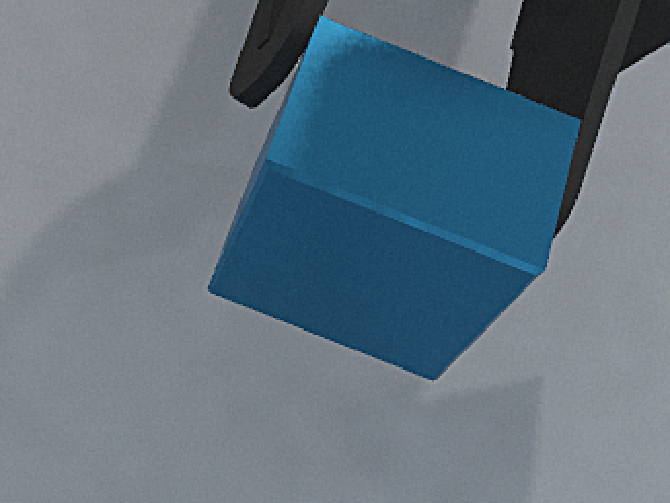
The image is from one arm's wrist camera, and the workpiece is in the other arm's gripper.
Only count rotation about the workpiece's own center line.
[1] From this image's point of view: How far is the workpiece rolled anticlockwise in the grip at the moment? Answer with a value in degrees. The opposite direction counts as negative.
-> 17
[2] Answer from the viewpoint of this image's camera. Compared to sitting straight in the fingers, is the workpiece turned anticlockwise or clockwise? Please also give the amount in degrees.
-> Anticlockwise, 17°
